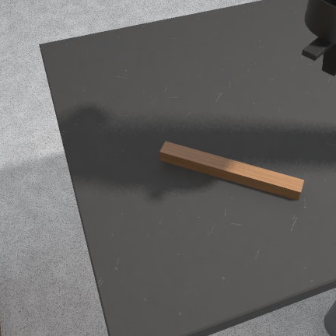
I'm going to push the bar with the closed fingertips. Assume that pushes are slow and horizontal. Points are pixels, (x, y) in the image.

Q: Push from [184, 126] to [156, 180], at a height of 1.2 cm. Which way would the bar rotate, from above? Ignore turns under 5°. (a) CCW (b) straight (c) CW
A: a
